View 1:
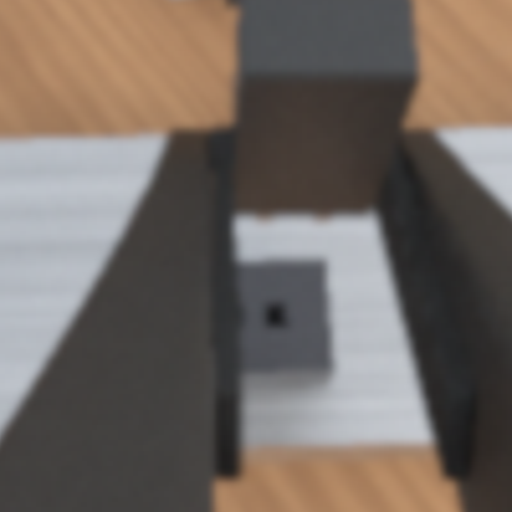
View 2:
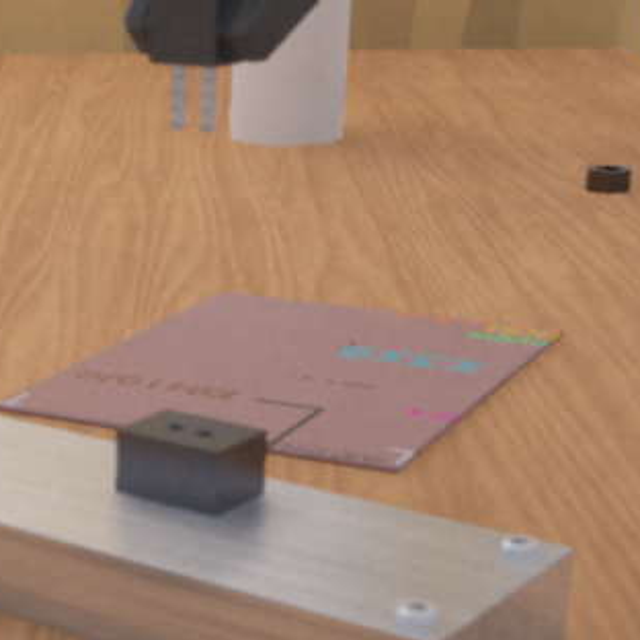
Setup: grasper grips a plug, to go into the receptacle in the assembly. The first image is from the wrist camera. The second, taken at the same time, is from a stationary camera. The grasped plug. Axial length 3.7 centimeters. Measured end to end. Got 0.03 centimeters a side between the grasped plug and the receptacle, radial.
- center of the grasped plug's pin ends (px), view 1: [292, 215]
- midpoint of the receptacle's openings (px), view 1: [254, 315]
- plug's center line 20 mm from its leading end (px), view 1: [308, 131]
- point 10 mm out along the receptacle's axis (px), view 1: [257, 293]
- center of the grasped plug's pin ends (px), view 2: [193, 130]
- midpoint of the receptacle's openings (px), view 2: [191, 429]
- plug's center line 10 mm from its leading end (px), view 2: [194, 55]
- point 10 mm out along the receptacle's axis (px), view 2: [192, 363]
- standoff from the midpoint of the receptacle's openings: 43 mm
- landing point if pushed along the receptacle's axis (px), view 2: [186, 424]
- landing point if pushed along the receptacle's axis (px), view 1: [270, 327]

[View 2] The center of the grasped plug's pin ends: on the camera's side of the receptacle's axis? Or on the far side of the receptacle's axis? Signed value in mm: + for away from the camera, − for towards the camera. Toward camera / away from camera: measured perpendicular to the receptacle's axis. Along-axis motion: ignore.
2

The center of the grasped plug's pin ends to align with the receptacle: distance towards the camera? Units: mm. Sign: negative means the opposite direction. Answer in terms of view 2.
2

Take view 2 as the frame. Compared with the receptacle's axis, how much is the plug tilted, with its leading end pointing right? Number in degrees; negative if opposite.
0
